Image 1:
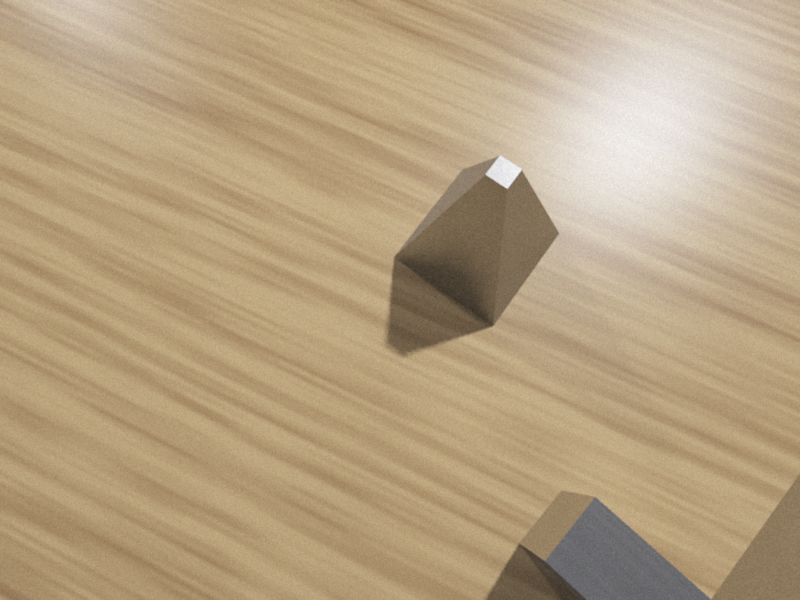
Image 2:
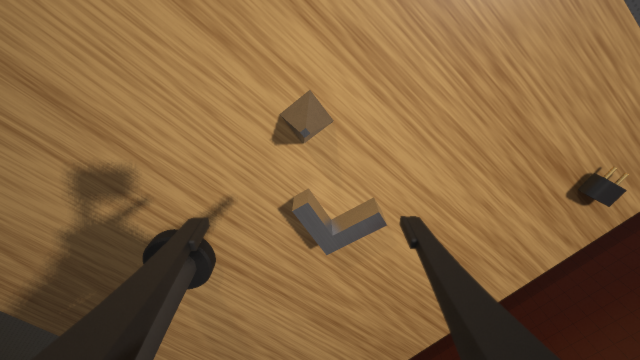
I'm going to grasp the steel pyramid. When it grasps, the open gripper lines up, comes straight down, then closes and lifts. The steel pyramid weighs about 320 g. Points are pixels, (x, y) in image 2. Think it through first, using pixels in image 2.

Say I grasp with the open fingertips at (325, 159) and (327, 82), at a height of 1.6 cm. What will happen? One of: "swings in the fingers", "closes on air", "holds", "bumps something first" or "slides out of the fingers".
Way in: clear.
The fingers overlap it by 0.9 cm from their tips.
They meet a corner or a slope.
That's too steep for friction to hold.
Answer: slides out of the fingers
